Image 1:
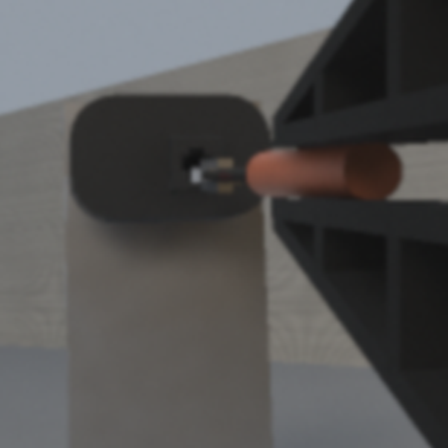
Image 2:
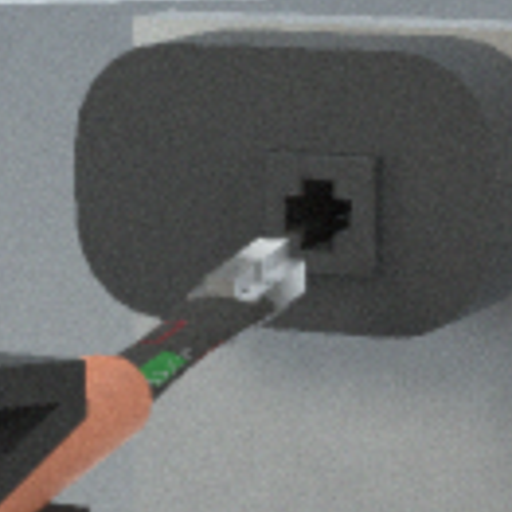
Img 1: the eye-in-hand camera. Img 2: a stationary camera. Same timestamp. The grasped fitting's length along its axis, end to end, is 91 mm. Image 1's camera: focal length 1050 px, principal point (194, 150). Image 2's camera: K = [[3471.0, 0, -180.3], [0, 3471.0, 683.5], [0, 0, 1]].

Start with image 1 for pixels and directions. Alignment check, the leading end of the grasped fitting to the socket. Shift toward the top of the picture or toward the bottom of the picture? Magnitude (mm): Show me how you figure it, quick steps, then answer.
Tip at (206, 176), socket at (197, 163)
Gap along the axis ≈ 11.0 mm
Pushed straight in, it lands at (199, 180)
Its miss has a component of 17.2 px toward the bottom of the picture
Scale that way ≈ 4.26 px/mm
Offset = 17.2 / 4.26 = 4.0 mm
Answer: up, 4.0 mm
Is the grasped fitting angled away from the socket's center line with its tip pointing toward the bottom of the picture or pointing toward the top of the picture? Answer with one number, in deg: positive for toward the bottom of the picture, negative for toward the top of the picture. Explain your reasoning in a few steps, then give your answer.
Tip at (206, 176)
50 mm back along its center line: (278, 173)
If it were straight, that would be at (250, 148)
The difference has a component of 24.5 px toward the bottom of the picture
At about 5.64 px/mm, that's 24.5 / 5.64 = 4.3 mm
Its back end leans asin(4.3 / 50) = 5° that way, so its tip points toward the top of the picture
Answer: -5
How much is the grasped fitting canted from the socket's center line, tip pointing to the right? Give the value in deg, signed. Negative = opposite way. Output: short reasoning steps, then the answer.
Tip at (206, 176)
50 mm back along its center line: (278, 173)
If it were straight, that would be at (250, 148)
The difference has a component of 28.4 px to the right
At about 5.6 px/mm, that's 28.4 / 5.6 = 5.1 mm
Its back end leans asin(5.1 / 50) = 6° that way, so its tip points to the left
Answer: -6
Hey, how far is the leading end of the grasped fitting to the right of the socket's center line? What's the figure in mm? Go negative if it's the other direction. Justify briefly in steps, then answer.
Tip at (206, 176), socket at (197, 163)
Gap along the axis ≈ 11.0 mm
Pushed straight in, it lands at (199, 180)
Its miss has a component of 2.2 px to the right
Scale that way ≈ 4.26 px/mm
Offset = 2.2 / 4.26 = 0.5 mm
Answer: 0.5
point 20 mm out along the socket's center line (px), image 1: (210, 153)
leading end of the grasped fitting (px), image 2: (274, 272)
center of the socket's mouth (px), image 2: (317, 216)
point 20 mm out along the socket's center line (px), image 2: (231, 245)
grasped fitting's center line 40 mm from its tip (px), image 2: (127, 381)
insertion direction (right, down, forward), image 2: [0.53, -0.25, 0.81]
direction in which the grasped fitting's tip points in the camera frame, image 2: [0.44, -0.35, 0.83]
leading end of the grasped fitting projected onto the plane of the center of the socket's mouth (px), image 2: (320, 255)
